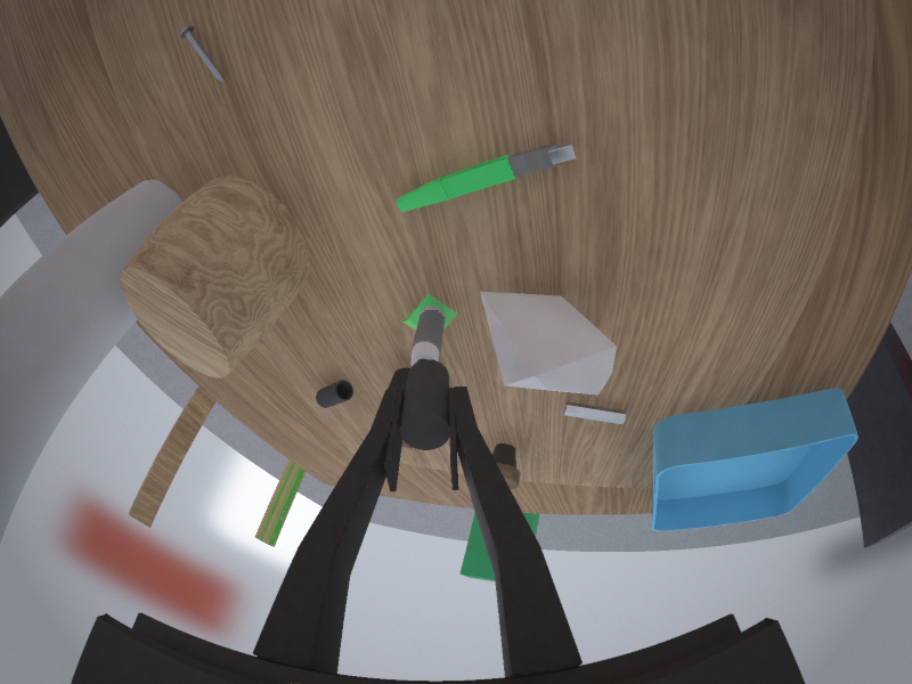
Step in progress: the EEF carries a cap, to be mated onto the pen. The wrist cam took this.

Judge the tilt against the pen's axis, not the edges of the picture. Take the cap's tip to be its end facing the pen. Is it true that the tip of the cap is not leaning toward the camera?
Yes
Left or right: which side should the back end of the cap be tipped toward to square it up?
Left
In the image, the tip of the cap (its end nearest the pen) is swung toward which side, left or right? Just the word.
left
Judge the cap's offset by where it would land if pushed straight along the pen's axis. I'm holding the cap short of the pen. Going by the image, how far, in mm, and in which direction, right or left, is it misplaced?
2.9 mm, right
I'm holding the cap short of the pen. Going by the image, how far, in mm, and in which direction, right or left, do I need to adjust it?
2.9 mm, left
